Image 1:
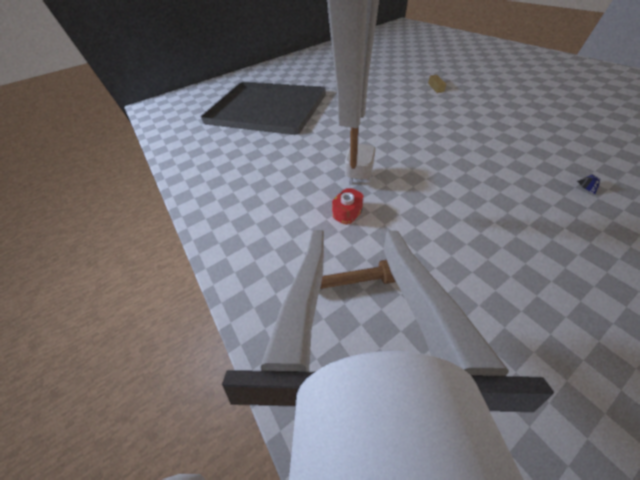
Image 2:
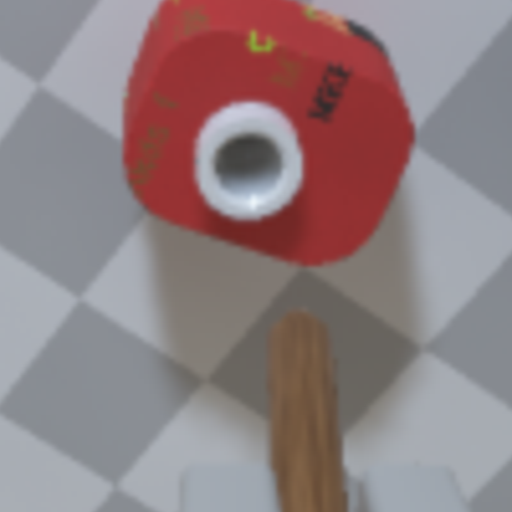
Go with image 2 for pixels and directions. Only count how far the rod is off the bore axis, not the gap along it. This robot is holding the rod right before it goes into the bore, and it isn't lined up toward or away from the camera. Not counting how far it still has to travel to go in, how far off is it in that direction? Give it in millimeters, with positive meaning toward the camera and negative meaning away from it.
-5.3 mm
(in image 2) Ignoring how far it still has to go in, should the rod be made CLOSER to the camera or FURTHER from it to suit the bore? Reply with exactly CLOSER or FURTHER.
CLOSER
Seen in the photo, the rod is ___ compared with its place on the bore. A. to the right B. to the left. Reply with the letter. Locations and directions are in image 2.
A
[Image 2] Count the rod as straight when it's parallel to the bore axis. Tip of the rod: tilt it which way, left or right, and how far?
3° to the left
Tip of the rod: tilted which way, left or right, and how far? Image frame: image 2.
3° to the right
